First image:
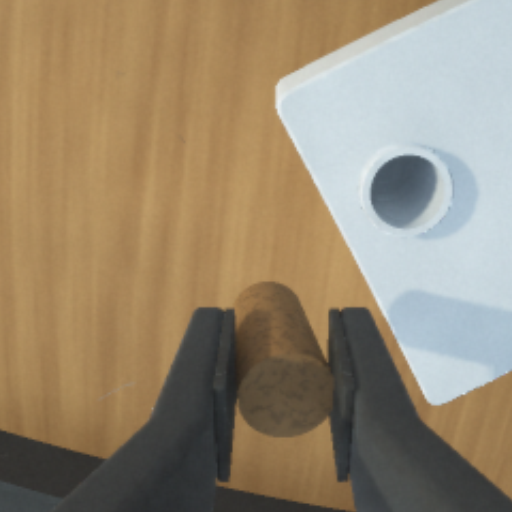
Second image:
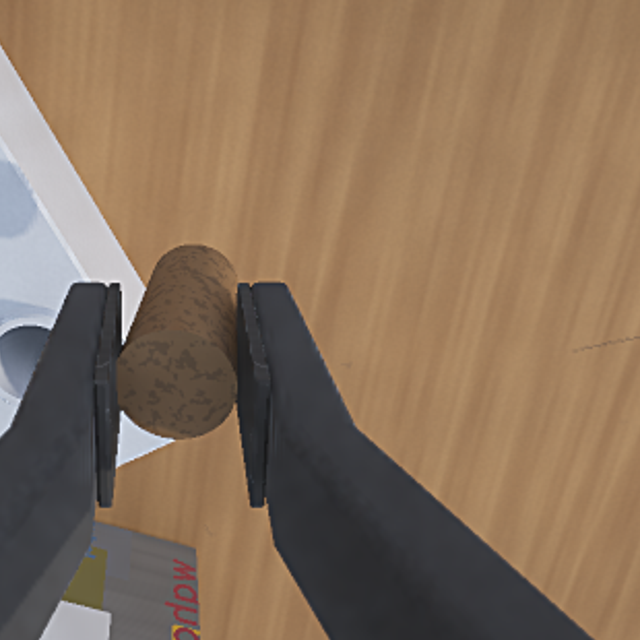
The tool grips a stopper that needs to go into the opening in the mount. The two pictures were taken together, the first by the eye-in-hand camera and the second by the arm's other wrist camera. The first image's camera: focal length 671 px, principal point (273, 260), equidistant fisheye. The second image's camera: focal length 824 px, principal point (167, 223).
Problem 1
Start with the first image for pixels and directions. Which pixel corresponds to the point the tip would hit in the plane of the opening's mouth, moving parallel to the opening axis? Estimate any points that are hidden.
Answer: (267, 289)
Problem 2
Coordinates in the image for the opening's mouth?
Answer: (407, 192)
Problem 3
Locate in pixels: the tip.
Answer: (266, 314)
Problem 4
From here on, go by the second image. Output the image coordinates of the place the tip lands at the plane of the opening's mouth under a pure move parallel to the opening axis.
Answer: (192, 254)
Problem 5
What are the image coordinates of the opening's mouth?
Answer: (32, 363)
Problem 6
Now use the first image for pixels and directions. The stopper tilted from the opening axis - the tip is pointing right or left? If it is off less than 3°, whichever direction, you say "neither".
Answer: Left
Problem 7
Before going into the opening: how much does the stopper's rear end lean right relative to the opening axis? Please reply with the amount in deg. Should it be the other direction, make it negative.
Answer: 6
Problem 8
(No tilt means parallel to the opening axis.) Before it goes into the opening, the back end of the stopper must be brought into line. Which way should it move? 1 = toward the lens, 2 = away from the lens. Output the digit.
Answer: 1
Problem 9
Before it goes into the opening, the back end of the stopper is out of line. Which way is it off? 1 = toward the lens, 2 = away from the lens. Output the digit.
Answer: 2
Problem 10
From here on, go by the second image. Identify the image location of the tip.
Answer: (194, 284)
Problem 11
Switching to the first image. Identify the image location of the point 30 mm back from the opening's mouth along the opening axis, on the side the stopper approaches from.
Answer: (453, 254)
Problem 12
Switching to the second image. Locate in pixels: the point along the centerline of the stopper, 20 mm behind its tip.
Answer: (178, 363)
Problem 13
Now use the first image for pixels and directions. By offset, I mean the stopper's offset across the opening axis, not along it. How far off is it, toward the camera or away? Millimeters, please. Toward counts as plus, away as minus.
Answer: -10.0 mm
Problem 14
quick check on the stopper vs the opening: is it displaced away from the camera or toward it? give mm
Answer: away from the camera, 10.0 mm
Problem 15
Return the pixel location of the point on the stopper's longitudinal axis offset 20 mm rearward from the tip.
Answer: (283, 379)
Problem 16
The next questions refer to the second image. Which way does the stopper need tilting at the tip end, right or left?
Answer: Left
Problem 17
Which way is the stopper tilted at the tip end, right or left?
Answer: Right
